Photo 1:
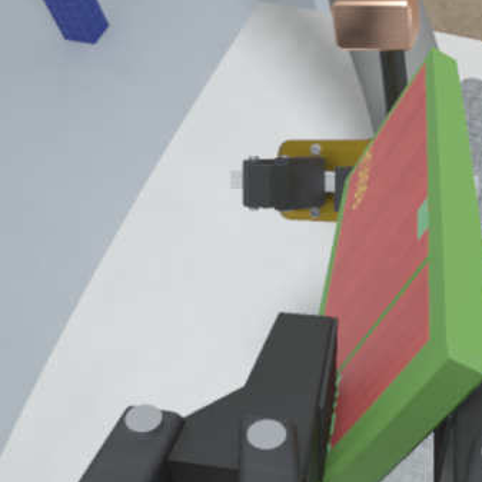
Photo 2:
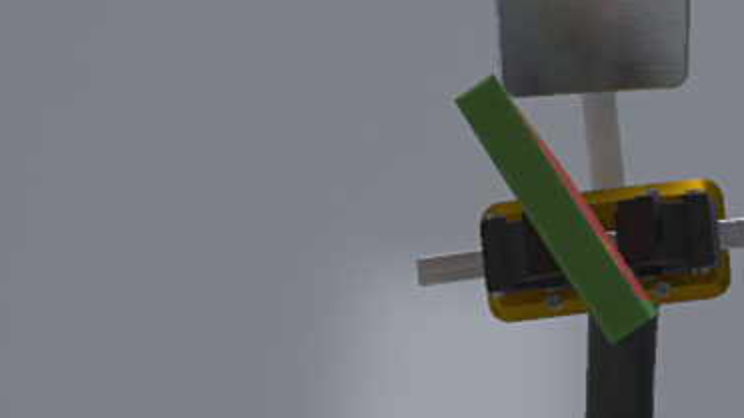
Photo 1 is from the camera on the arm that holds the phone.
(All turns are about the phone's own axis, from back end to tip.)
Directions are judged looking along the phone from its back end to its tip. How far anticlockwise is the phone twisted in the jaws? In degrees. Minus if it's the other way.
-27.2
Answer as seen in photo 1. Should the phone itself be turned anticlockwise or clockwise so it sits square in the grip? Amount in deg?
27.2° anticlockwise
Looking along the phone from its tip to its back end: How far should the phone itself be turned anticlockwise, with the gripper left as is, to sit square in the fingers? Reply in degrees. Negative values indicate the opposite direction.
-27.2
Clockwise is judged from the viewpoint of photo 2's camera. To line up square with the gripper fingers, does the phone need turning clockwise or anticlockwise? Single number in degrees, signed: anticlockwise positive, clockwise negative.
-27.2
